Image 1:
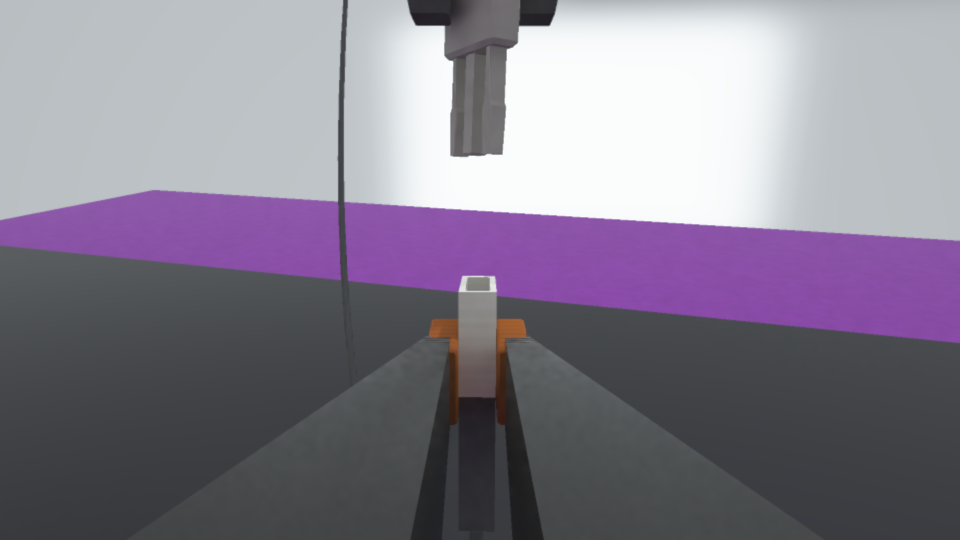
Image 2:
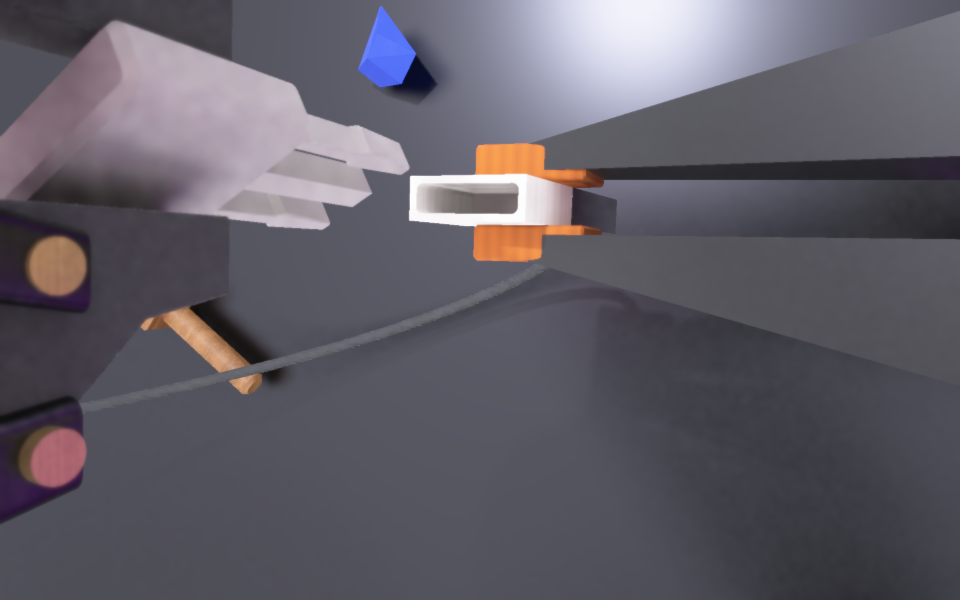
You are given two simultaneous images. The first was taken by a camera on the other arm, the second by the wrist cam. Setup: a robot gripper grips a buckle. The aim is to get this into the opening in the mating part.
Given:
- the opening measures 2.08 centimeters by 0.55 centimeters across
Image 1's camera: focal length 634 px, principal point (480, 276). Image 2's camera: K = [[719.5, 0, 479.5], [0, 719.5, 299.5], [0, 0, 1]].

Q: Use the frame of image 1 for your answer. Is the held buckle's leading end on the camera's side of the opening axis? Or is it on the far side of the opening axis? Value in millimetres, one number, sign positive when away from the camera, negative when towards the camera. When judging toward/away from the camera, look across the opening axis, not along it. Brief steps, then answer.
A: Image 1: tip at (475, 155), opening at (478, 283)
Image 2: tip at (358, 187), opening at (465, 198)
Let g be the gap along the axis, d the offset away from image 1's camera, and s the offset to the right in image 1
s ≈ -0.8 mm
In image 1 it looks 29.3 mm out along the axis: 0.99 g + 0.16 d = 29.3
In image 2 it looks 15.4 mm out along the axis: 0.48 g + 0.87 d + 0.14 s = 15.4
Solving: g = 29.3 mm, d = 1.6 mm
=> +1.6
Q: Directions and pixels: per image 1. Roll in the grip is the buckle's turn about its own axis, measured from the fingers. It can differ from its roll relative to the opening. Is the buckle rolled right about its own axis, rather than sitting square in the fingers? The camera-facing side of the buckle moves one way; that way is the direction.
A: yes
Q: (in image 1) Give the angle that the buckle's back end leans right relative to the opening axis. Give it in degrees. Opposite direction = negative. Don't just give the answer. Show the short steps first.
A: Tip at (475, 155)
30 mm back along its center line: (480, 19)
If it were straight, that would be at (475, 18)
The difference has a component of 4.3 px right
At about 4.49 px/mm, that's 4.3 / 4.49 = 1.0 mm
Its back end leans asin(1.0 / 30) = 2° that way, so its tip points left
=> +2
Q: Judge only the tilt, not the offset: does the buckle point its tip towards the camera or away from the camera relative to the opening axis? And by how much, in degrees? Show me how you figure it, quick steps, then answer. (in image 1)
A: Tip at (475, 155)
30 mm back along its center line: (480, 19)
If it were straight, that would be at (475, 18)
The difference has a component of 0.7 px away from the camera
At about 1.15 px/mm, that's 0.7 / 1.15 = 0.6 mm
Its back end leans asin(0.6 / 30) = 1° that way, so its tip points towards the camera
=> towards, 1°
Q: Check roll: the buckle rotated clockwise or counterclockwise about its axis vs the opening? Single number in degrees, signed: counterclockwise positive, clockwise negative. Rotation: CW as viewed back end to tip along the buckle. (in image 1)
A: +30
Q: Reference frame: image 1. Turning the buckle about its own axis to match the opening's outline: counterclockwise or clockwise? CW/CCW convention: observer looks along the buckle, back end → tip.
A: clockwise
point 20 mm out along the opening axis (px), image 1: (478, 197)
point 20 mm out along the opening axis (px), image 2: (404, 187)
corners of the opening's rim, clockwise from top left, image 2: (416, 183), (519, 182), (517, 214), (415, 213)
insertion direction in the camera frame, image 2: [0.45, -0.04, 0.89]
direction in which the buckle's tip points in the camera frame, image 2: [0.47, -0.01, 0.88]
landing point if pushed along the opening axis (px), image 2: (456, 202)
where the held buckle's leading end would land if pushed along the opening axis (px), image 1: (474, 282)
